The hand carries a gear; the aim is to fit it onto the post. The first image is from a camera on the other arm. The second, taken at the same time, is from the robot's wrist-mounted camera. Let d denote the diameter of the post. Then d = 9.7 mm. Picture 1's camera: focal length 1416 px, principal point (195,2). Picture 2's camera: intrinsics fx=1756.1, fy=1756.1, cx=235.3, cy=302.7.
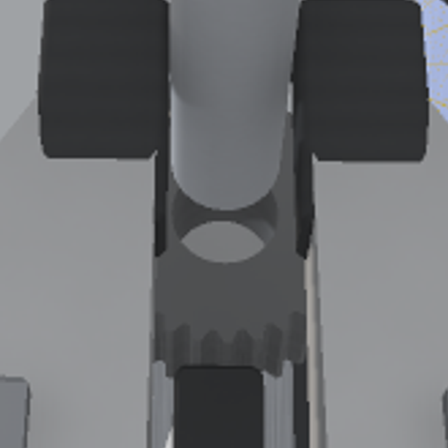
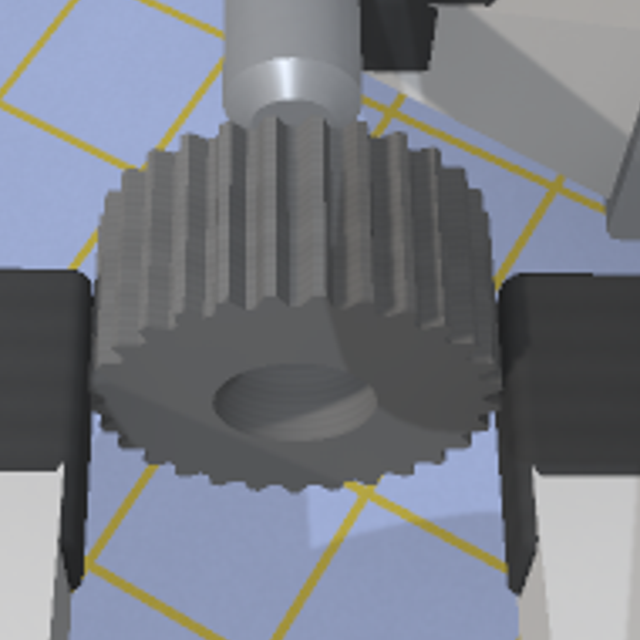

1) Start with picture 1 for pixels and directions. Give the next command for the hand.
It's lined up and straight, so slide it straight on.
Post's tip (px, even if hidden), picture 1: (224,170)
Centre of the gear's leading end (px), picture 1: (224,212)
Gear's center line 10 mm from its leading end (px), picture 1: (222,256)
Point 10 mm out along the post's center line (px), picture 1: (222,218)
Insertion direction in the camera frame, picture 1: [0.01, -0.56, -0.83]
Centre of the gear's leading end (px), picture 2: (293,233)
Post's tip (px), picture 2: (292,125)
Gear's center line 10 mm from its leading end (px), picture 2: (294,366)
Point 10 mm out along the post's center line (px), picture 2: (293,248)
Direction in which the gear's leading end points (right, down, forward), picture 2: [0.01, -0.85, 0.52]
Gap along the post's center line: 9 mm
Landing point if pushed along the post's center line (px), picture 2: (292,127)
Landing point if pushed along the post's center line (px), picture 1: (227,170)
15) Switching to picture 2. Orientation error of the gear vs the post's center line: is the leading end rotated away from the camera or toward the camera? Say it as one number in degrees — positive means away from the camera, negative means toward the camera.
0
